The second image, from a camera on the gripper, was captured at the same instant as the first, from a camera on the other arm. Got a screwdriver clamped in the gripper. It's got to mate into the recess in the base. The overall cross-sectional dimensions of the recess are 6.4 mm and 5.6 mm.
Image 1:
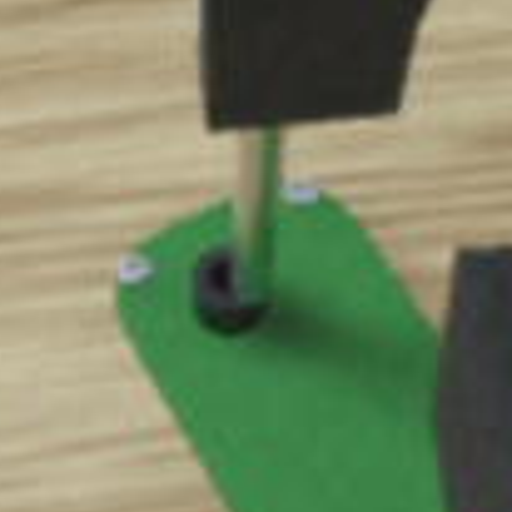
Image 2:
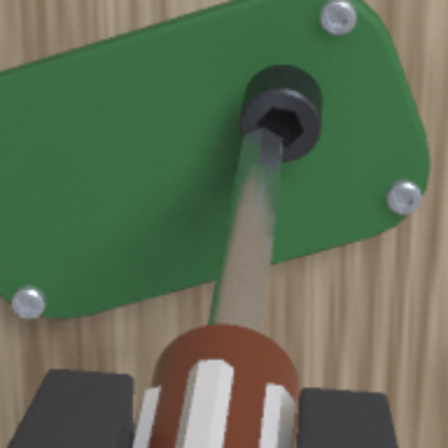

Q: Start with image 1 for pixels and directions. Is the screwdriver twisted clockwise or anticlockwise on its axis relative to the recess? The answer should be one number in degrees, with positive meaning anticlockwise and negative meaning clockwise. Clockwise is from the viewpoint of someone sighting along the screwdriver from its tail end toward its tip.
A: -22

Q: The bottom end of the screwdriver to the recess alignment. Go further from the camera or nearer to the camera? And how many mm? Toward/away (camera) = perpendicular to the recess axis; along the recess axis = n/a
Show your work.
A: Image 1: tip at (250,287), recess at (229,276)
Image 2: tip at (262,145), recess at (280,127)
Let g be the gap along the axis, d the offset away from image 1's camera, and s the offset to the right in image 1
s ≈ 3.1 mm
In image 1 it looks -1.5 mm out along the axis: 0.5 g + 0.87 d - 0.01 s = -1.5
In image 2 it looks -2.0 mm across the axis (right is positive): 1.0 d - 0.09 s = -2.0
Solving: g = 0.1 mm, d = -1.7 mm
Final answer: further, 1.7 mm
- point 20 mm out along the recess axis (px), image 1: (229,200)
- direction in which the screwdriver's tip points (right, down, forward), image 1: [-0.01, 0.44, 0.90]
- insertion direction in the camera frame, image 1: [0.01, 0.44, 0.90]
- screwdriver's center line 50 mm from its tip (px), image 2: (227,380)
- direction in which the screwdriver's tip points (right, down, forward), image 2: [0.07, -0.34, 0.94]
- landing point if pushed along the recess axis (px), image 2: (262,145)
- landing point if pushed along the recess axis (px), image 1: (250,287)

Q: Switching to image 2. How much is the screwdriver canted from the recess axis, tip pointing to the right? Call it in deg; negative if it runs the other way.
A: 0
